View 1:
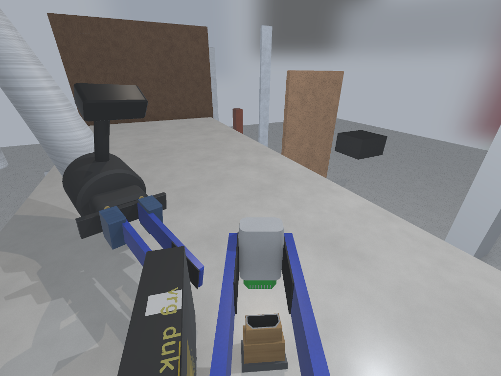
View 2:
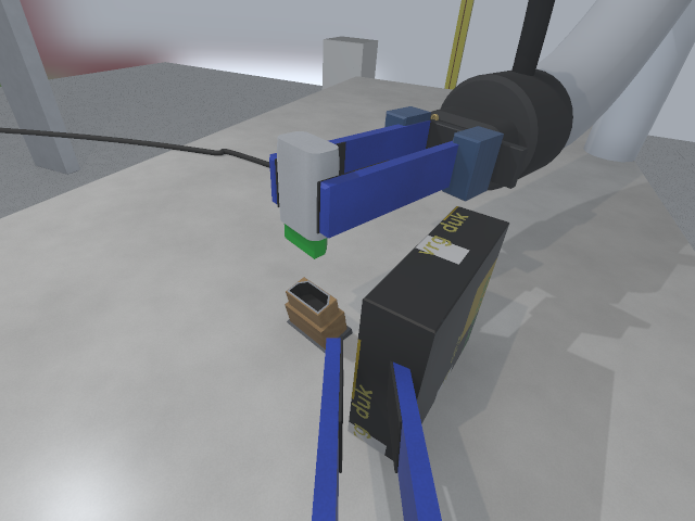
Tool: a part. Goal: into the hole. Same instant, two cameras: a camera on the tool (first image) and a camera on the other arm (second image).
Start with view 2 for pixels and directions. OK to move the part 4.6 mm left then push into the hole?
Not yet. Tilt the part's rear end 11 deg left and 7 deg closer to the camera, pivoting on its tip. Roll it 4 deg counterclockwise, as seen from its rear end. Then make that move, and guide it straight in.
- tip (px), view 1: (259, 282)
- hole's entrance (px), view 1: (263, 321)
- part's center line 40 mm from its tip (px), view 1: (261, 236)
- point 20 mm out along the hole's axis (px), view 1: (263, 298)
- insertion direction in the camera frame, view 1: [0.01, 0.97, 0.23]
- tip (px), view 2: (307, 244)
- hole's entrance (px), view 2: (310, 294)
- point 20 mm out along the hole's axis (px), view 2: (304, 269)
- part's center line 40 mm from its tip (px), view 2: (307, 164)
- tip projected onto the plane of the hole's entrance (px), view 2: (318, 293)
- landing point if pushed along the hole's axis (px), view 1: (259, 325)
